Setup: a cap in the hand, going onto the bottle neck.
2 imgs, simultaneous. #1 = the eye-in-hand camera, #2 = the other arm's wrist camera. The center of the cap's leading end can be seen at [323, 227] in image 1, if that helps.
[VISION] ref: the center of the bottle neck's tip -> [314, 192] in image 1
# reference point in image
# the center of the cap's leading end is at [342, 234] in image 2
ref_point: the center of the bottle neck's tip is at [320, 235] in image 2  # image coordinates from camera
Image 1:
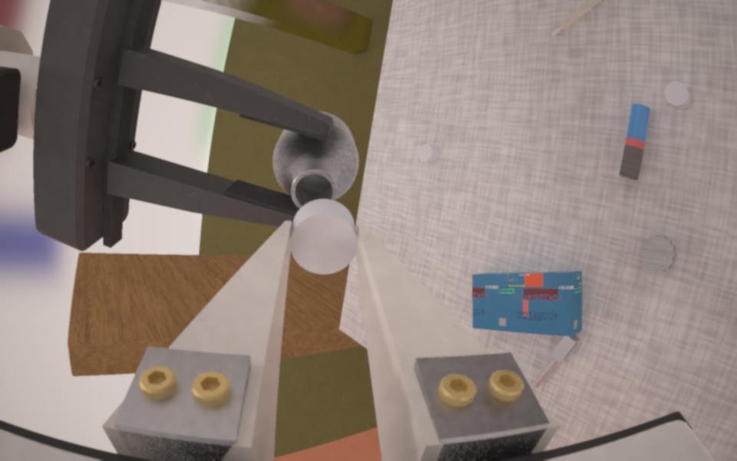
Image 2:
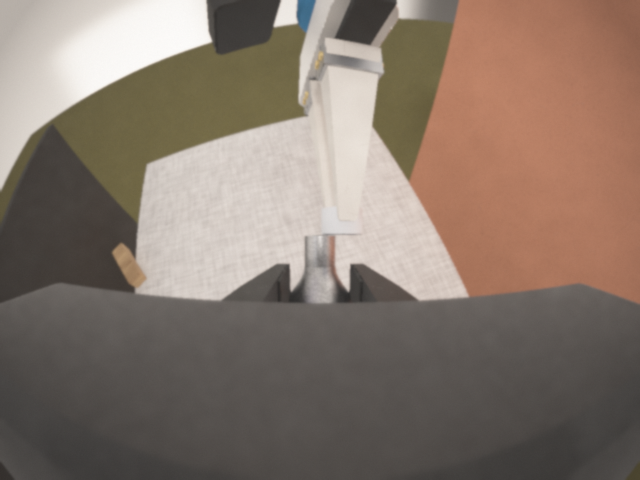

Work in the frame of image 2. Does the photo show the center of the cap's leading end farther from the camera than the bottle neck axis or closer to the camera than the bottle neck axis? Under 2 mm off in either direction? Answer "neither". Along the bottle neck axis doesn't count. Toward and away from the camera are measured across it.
Farther

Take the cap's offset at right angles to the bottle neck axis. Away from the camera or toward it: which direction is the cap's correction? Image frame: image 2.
Toward the camera.

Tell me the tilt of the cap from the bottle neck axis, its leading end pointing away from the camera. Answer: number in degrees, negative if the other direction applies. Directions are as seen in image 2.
0

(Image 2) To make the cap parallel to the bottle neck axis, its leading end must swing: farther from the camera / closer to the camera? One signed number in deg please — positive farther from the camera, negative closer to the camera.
0
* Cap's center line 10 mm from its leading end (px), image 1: [323, 240]
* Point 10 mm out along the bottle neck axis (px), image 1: [313, 202]
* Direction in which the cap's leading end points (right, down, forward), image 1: [-0.10, -0.42, 0.90]
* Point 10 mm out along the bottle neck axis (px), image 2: [320, 216]
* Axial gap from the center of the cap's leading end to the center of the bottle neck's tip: 0.8 mm
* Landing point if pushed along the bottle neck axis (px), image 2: [342, 236]
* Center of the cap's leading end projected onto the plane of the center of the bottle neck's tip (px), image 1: [323, 226]
